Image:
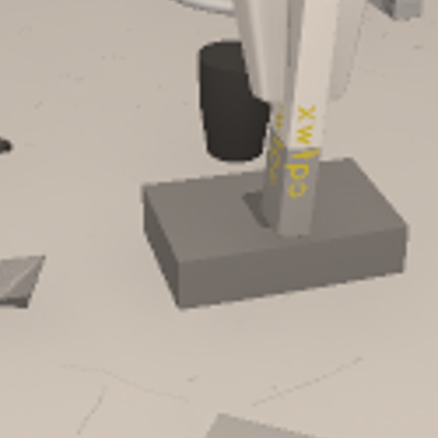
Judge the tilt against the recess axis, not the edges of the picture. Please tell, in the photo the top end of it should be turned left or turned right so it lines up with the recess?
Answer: left

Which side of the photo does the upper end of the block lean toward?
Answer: The right.

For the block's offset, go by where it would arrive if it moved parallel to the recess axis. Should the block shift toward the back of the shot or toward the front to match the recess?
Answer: Toward the back

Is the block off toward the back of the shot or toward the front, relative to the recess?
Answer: Toward the front

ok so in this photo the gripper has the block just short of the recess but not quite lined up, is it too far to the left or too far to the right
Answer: too far to the right

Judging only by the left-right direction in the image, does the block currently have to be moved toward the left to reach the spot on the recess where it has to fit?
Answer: Yes

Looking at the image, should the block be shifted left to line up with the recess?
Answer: Yes
